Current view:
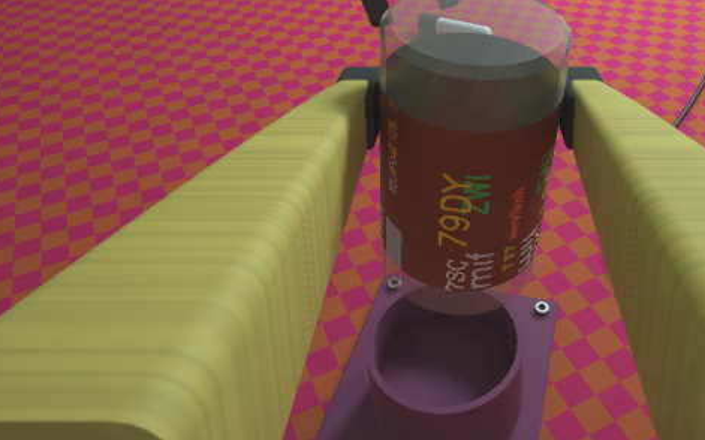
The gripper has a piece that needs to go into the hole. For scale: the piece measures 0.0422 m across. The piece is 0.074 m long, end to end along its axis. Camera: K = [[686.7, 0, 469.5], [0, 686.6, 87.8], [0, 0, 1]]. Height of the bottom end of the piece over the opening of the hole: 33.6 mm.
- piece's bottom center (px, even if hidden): (457, 257)
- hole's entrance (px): (445, 339)
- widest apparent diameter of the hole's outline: 145 px
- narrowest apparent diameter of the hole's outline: 122 px
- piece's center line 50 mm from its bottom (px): (469, 108)
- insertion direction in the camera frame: [0.02, 0.84, 0.54]
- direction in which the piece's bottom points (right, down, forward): [-0.07, 0.84, 0.55]
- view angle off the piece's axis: 43°
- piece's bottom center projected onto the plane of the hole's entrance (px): (460, 335)
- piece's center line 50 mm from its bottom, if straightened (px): (452, 107)
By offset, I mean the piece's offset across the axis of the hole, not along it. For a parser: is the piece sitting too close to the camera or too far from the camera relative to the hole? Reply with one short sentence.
It is too far from the camera.
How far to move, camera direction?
1 mm toward the camera.
